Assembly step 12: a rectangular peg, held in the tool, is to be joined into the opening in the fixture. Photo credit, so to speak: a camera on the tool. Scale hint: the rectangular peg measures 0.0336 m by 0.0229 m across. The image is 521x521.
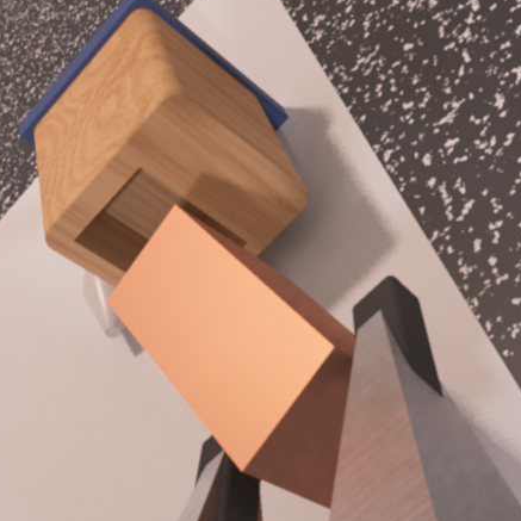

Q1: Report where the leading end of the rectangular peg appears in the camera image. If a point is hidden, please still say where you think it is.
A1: (202, 289)
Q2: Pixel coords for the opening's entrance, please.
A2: (163, 241)
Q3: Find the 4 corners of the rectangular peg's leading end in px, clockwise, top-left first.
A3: (175, 204), (289, 278), (226, 364), (106, 301)
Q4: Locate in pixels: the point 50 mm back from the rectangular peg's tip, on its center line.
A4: (331, 419)
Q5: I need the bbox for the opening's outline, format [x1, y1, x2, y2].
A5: [73, 167, 247, 308]
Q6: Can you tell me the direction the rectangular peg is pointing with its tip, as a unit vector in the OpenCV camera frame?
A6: [-0.49, -0.44, 0.75]
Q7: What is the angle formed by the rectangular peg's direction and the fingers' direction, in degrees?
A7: 30.7°
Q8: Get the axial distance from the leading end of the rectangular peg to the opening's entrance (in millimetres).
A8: 45.5 mm
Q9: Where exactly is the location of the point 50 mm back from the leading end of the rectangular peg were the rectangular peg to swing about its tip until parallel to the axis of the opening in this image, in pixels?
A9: (258, 464)
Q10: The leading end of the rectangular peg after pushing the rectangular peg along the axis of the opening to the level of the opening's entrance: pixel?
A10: (168, 181)
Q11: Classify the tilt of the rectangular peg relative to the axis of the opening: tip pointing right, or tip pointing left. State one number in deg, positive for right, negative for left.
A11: -15.6
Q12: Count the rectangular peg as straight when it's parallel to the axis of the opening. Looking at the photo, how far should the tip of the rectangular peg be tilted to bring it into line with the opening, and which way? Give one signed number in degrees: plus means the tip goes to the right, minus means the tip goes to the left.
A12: 15.6°
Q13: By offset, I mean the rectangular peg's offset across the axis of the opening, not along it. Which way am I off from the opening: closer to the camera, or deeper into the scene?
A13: Closer to the camera.
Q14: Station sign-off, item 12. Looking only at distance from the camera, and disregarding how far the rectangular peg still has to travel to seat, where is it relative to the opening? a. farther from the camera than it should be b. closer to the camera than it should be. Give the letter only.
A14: b
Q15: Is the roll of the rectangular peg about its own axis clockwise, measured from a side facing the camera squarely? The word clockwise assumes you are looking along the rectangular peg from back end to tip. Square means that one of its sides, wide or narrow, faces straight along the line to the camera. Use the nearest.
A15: No
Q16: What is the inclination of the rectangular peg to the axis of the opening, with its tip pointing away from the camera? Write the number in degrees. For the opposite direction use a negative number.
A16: 3.4
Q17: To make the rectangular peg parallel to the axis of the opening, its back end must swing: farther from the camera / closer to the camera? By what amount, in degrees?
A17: Farther, 3.4°
